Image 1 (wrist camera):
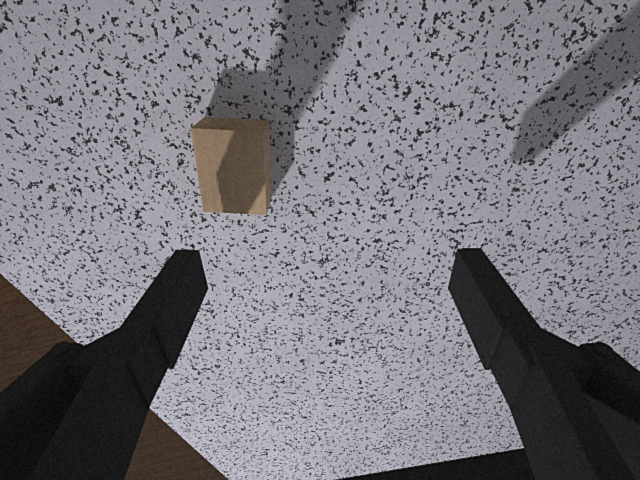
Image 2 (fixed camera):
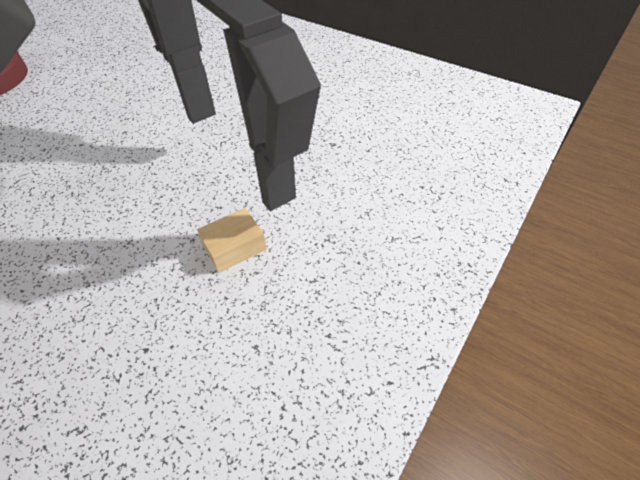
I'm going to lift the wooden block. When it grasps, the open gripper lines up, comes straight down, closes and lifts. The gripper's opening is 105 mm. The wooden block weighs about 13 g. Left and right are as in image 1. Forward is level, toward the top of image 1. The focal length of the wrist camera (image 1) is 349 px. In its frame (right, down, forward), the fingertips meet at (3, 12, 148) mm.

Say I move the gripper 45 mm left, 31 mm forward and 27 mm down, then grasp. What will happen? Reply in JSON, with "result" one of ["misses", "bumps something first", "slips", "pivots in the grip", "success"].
{"result": "success"}

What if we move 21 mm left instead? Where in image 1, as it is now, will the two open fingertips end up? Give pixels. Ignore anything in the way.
(155, 268) and (401, 268)

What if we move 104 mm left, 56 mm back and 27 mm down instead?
(57, 317) and (237, 317)

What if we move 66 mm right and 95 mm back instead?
(349, 402) and (535, 403)

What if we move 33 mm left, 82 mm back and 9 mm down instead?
(177, 373) and (359, 373)
